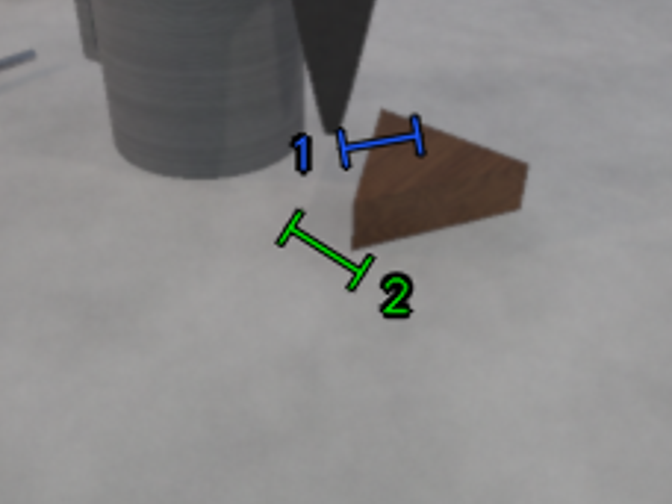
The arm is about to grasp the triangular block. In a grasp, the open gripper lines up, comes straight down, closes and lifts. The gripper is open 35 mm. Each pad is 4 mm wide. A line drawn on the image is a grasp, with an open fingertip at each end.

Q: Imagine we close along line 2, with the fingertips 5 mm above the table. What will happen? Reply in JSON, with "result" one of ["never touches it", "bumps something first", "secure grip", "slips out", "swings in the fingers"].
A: {"result": "never touches it"}
